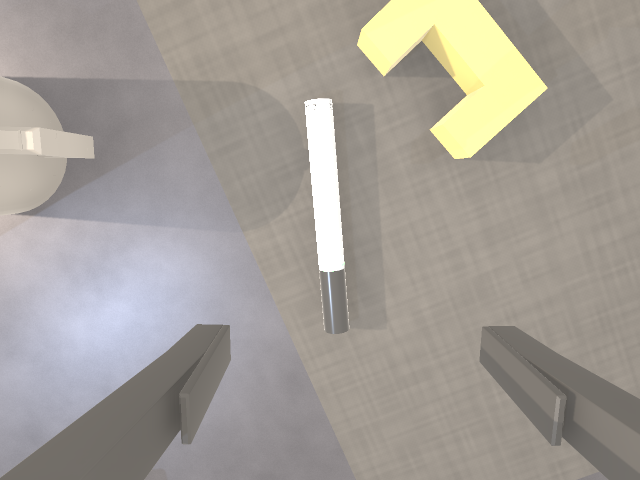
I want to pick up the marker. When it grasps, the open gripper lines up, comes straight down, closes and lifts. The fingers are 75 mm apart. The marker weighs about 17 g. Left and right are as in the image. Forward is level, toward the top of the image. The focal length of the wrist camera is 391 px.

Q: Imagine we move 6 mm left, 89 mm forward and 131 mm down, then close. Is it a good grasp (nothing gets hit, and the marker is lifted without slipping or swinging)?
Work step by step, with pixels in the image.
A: Open fingertips: (263, 108) and (389, 109)
Their height above the table: 4 mm
Way in: clear.
The fingers overlap it by 12 mm from their tips.
Width at the pads: 15 mm
Once gripped, the pads press on it head-on.
Weight: about 17 g
Center of mass: (328, 221), 67 mm horizontally from the middle of where it's gripped
The pads can hold that.
Answer: Yes.
